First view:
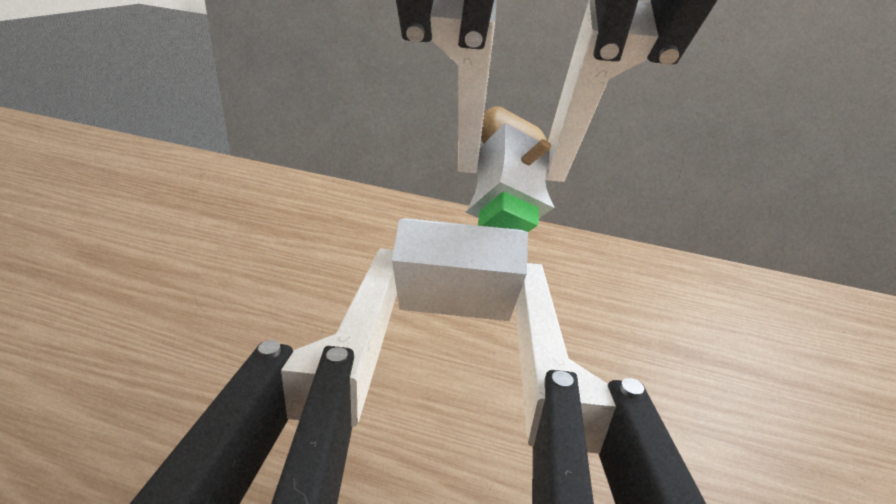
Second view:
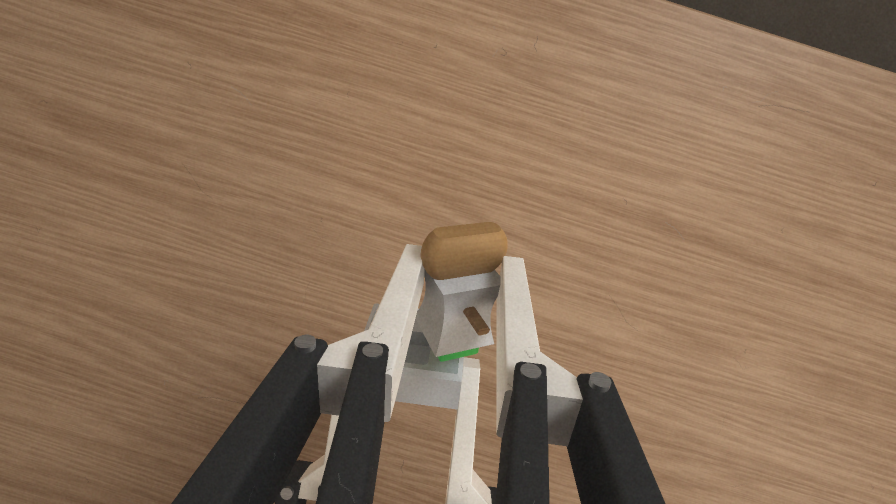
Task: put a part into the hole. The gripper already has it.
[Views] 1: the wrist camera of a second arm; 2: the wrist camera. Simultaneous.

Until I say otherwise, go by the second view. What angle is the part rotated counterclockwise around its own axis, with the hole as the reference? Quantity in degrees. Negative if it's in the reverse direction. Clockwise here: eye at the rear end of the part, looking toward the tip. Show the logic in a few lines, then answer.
Across its tip, its midline runs from (433, 348) to (468, 340)
Matched to the hole, that would run from (431, 341) to (470, 347)
So it's rolled about 28° counterclockwise
So: 28
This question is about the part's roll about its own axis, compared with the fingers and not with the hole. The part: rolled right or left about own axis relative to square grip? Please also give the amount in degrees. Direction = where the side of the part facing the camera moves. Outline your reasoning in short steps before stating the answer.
Across its tip, its midline runs from (433, 348) to (468, 340)
Square in the fingers, that would run from (431, 341) to (470, 347)
So it's rolled about 28° right
So: right, 28°
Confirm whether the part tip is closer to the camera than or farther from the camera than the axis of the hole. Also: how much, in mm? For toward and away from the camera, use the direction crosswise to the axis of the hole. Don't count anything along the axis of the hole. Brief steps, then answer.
The second view: tip at (451, 344), hole at (408, 346)
The first view: tip at (507, 227), hole at (457, 241)
Let g be the gap along the axis, d the offset away from the second view's camera, and s the offset to the right in the second view
s ≈ 15.5 mm
In the second view it looks 1.2 mm out along the axis: 0.73 g + 0.68 d - 0.04 s = 1.2
In the first view it looks 6.5 mm out along the axis: 0.86 g - 0.52 d - 0.03 s = 6.5
Solving: g = 5.9 mm, d = -3.6 mm
So: closer, 3.6 mm
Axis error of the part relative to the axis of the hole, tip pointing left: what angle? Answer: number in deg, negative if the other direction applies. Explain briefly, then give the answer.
Tip at (451, 344)
30 mm back along its center line: (461, 275)
If it were straight, that would be at (459, 275)
The difference has a component of 1.8 px right
At about 3.09 px/mm, that's 1.8 / 3.09 = 0.6 mm
Its rear end leans asin(0.6 / 30) = 1° that way, so its tip points left
So: 1
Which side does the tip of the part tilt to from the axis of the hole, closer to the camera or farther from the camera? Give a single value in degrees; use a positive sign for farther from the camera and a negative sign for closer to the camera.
0
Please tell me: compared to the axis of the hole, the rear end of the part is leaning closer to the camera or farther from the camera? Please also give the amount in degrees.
0°
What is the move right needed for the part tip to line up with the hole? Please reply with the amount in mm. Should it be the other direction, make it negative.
-15.5
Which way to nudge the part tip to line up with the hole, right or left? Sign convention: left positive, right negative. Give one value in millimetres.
15.5
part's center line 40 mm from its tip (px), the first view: (513, 136)
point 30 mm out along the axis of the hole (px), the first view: (465, 170)
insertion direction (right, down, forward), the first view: [-0.10, 0.86, -0.50]
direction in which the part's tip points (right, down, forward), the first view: [-0.12, 0.86, -0.50]
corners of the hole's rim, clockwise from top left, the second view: (390, 328), (433, 333), (427, 365), (380, 359)
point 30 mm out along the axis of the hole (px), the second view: (411, 279)
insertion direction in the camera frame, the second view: [-0.08, 0.85, 0.53]
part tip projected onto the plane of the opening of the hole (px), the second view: (449, 356)
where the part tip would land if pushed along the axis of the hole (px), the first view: (506, 242)
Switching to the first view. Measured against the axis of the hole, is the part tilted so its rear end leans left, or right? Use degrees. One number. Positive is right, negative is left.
1
